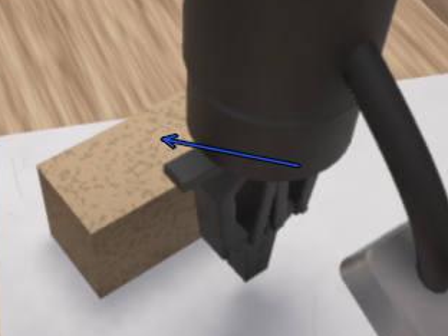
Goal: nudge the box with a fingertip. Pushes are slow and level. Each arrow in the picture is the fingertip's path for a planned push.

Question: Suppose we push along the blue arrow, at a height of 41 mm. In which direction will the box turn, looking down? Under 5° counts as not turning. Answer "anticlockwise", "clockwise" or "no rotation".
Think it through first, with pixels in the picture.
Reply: The push goes from (298, 165) to (163, 139).
In the picture, it goes mostly left.
The center of mass is at (142, 192). Projected to the push's height, it's at (141, 179).
The push's line passes above the center of mass.
Pushing left, above the center of mass, turns it counterclockwise.
Answer: anticlockwise
